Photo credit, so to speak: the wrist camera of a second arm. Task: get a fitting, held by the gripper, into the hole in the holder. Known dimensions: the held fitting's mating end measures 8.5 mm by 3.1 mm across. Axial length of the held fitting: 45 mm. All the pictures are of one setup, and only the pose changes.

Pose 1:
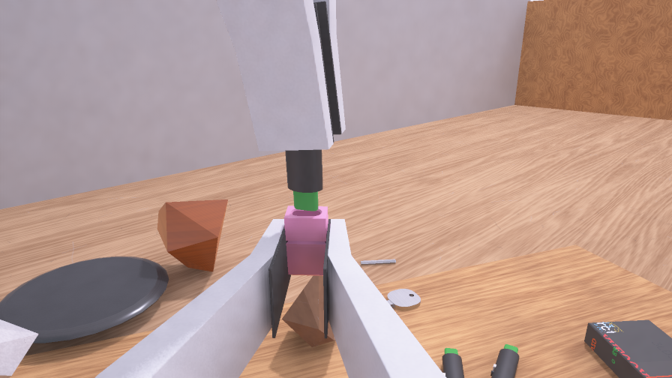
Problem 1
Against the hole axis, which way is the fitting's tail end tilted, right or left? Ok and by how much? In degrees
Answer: 0.0°

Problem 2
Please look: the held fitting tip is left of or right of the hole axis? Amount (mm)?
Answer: right, 0.1 mm

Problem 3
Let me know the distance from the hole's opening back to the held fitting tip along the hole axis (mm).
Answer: 1.2 mm

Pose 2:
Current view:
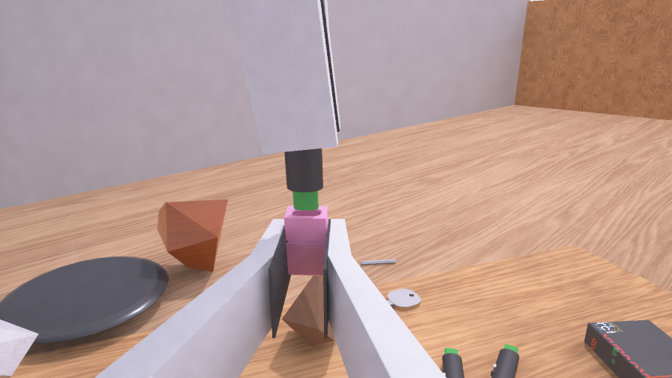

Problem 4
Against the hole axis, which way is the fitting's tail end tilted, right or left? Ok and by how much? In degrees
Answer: 0.0°

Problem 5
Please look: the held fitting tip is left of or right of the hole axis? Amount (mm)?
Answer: 0.0 mm

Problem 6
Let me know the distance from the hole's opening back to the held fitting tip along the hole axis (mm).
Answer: 1.5 mm

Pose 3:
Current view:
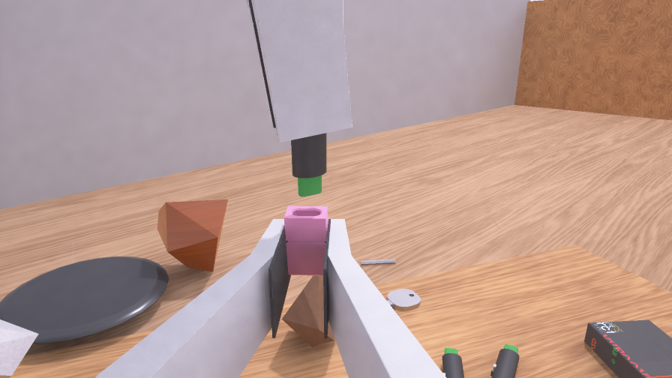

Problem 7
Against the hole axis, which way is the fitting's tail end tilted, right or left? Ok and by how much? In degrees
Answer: right, 1.3°

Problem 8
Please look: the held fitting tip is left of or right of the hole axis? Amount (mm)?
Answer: right, 1.6 mm

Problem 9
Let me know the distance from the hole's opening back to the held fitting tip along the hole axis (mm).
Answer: 4.9 mm

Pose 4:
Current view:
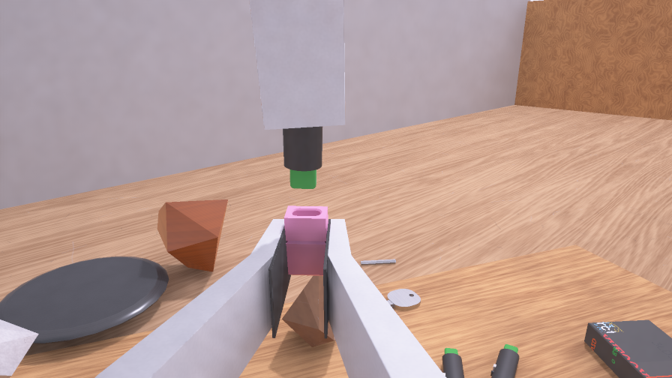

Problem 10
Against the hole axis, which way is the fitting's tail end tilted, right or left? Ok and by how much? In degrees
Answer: right, 2.1°

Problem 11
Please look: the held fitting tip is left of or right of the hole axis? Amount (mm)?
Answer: left, 0.6 mm

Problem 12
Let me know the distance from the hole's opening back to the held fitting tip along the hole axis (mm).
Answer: 10.3 mm

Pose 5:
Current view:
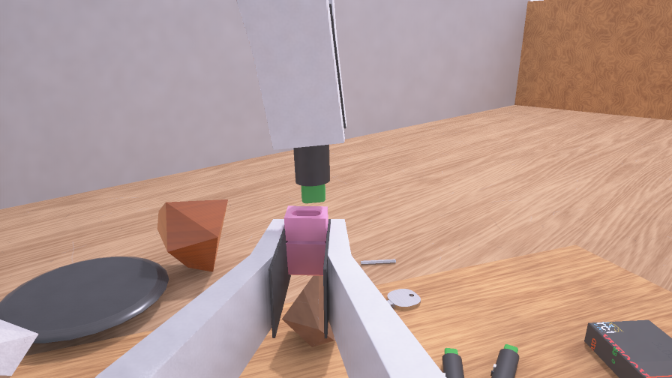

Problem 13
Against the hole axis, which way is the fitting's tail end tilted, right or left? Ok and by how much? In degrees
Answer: left, 0.1°

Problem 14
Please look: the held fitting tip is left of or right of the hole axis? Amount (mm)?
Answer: right, 2.8 mm

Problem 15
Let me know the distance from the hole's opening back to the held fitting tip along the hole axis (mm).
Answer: 0.2 mm

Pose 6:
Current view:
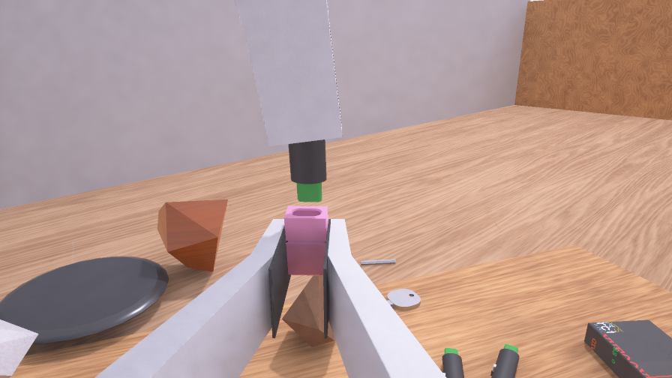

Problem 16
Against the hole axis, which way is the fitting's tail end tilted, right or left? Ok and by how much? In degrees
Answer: left, 0.5°

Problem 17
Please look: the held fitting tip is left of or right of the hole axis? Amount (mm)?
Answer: right, 1.4 mm

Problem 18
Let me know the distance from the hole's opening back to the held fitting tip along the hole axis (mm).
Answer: 2.9 mm

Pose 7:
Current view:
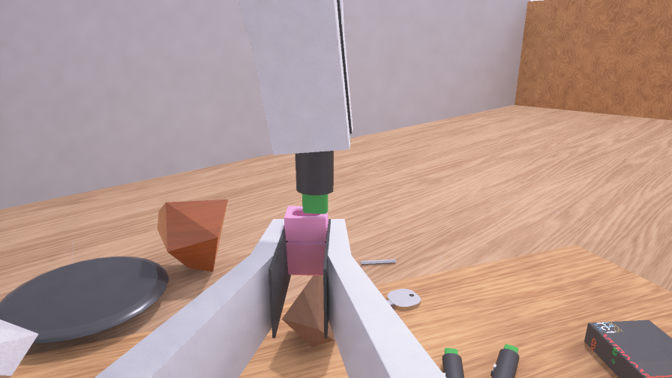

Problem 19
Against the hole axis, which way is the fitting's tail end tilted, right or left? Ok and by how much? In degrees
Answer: right, 1.2°

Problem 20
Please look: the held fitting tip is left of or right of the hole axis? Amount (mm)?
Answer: right, 3.0 mm

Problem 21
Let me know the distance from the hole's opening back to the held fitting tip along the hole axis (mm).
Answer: 1.9 mm

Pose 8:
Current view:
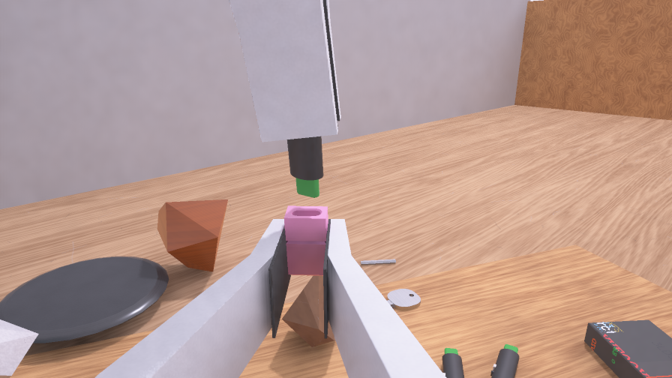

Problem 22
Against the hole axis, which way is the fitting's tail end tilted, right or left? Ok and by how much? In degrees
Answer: left, 1.4°

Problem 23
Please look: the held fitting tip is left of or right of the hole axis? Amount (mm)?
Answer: right, 0.9 mm

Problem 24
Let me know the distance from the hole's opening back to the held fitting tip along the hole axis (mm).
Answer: 4.6 mm
